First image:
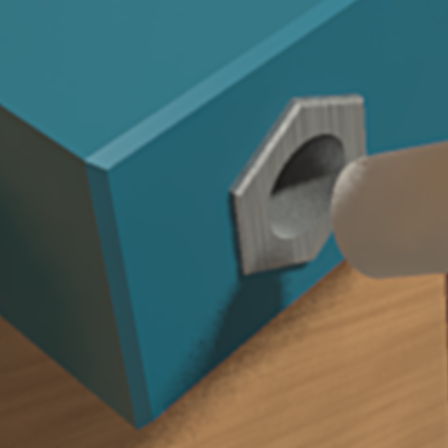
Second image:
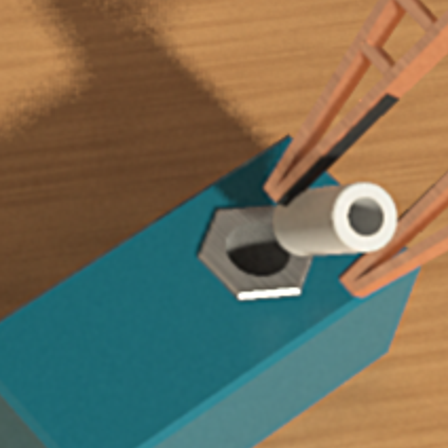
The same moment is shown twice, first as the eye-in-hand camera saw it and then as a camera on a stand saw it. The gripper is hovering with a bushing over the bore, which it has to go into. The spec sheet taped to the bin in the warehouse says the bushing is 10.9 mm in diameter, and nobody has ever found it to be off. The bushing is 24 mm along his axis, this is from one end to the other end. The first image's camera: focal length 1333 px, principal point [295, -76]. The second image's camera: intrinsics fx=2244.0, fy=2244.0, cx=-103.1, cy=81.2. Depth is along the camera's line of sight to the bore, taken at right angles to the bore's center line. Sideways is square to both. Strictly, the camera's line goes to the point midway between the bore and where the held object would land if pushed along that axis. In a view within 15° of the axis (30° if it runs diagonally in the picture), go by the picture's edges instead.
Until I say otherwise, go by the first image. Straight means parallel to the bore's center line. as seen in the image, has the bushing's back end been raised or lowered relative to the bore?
it's been raised.
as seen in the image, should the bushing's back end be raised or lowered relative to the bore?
it should be lowered.
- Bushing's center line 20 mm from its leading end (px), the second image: [355, 217]
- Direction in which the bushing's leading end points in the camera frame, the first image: [-0.66, 0.26, 0.71]
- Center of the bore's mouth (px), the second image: [258, 249]
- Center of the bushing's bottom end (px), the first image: [375, 217]
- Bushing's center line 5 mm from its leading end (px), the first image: [416, 211]
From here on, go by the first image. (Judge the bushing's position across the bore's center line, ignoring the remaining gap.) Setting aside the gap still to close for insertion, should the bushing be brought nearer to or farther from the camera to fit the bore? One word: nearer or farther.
farther
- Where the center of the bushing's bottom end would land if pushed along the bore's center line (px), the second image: [291, 261]
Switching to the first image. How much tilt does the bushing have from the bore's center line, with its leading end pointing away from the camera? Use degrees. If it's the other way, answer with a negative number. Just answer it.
23
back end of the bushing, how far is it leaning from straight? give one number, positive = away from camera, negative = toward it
-23°
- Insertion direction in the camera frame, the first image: [-0.73, -0.31, 0.61]
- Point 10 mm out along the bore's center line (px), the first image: [385, 232]
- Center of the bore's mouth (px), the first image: [307, 186]
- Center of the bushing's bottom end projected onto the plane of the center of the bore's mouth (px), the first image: [282, 162]
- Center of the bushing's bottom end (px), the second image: [303, 223]
